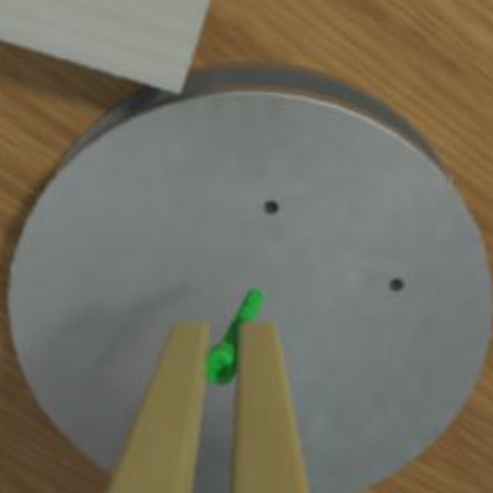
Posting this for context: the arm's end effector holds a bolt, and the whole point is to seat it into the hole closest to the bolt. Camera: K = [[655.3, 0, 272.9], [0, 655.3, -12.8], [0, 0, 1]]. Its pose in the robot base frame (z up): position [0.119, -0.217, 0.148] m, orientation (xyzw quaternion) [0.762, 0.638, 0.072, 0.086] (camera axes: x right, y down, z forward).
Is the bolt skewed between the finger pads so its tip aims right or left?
right
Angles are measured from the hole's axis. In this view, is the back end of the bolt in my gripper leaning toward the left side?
Yes
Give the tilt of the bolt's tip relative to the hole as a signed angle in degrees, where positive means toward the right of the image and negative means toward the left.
+10°
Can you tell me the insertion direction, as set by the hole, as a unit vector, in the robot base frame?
[0.00, 0.00, -1.00]
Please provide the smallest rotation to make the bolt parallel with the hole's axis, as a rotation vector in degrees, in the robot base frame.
[-7, 18, 0]
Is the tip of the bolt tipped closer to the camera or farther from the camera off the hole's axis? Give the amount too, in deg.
16° farther
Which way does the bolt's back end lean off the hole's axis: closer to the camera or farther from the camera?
closer
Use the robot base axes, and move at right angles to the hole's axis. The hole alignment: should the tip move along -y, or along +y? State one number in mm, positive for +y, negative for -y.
2.6
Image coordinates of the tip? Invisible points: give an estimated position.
(255,295)
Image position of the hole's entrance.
(271,207)
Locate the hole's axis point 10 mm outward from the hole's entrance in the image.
(270,234)
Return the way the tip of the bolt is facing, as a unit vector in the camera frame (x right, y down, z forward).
[0.17, 0.06, 0.98]
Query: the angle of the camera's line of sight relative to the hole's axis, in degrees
31
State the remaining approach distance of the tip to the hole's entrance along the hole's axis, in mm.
28.5 mm
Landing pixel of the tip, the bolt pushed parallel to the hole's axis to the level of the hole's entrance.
(259,208)
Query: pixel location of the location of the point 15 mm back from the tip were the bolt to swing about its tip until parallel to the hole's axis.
(253,361)
